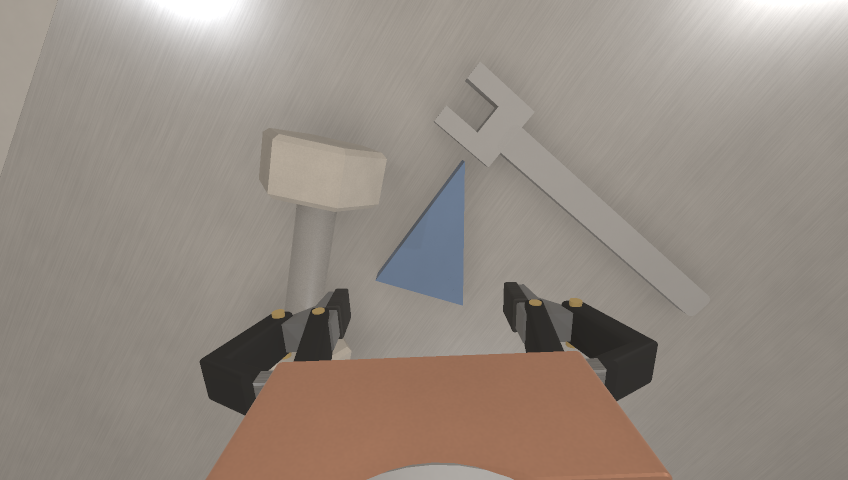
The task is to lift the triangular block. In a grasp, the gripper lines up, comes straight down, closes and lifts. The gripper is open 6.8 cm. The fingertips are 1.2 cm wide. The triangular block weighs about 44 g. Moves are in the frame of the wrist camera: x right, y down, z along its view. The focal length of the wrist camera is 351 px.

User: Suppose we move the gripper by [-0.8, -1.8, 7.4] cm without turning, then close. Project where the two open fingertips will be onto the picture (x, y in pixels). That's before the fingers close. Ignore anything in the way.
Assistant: [361, 255] and [465, 251]

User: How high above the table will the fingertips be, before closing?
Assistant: 2.7 cm

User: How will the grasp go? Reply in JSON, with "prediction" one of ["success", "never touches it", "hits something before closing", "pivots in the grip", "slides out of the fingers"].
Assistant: {"prediction": "never touches it"}

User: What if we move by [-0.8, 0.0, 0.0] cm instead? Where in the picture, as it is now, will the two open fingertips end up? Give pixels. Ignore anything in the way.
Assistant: [330, 303] and [484, 297]

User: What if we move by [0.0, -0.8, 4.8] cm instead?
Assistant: [367, 274] and [484, 270]

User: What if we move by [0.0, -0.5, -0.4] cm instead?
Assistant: [348, 293] and [505, 287]

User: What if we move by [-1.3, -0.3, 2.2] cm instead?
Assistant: [334, 288] and [468, 283]
